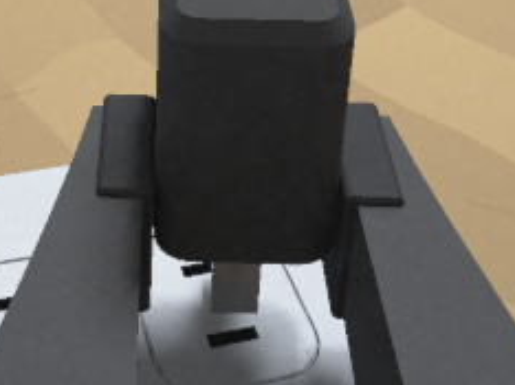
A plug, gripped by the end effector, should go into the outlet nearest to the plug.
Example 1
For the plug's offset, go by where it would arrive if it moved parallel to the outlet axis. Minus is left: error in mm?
2 mm
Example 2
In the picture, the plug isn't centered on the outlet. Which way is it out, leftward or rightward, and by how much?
Rightward, 2 mm
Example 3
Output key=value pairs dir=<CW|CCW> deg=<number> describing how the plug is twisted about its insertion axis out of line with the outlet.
dir=CW deg=16
